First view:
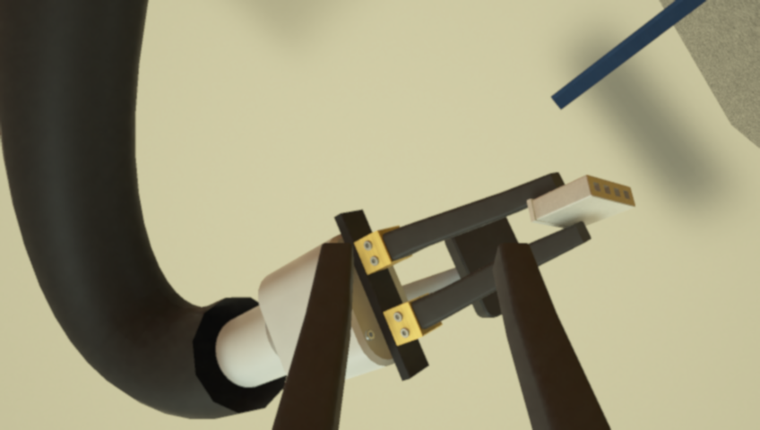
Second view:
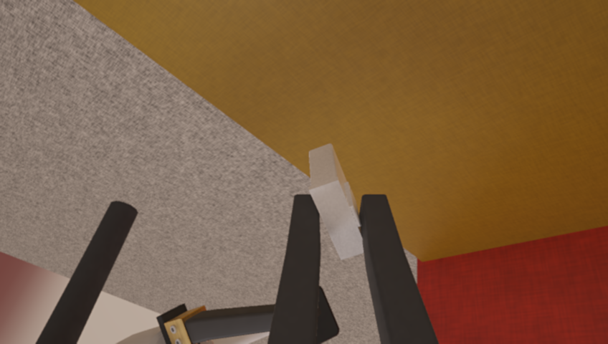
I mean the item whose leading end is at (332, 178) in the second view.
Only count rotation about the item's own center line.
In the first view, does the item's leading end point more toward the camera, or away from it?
Toward
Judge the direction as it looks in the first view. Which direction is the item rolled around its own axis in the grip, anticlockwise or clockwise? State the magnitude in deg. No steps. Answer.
22° clockwise
